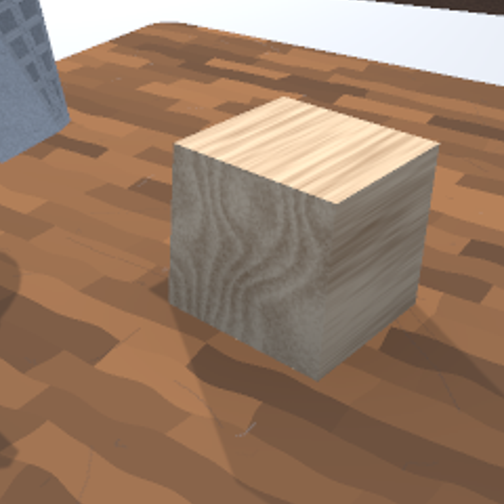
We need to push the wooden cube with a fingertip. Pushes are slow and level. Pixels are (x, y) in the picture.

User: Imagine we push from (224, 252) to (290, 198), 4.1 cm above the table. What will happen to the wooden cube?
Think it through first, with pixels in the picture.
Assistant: In the picture, it goes mostly right.
The center of mass is at (299, 226). Projected to the push's height, it's at (302, 191).
The push's line passes through the center of mass.
Pushing right, through the center of mass, slides it with almost no turn.
Answer: It slides along with almost no turn.
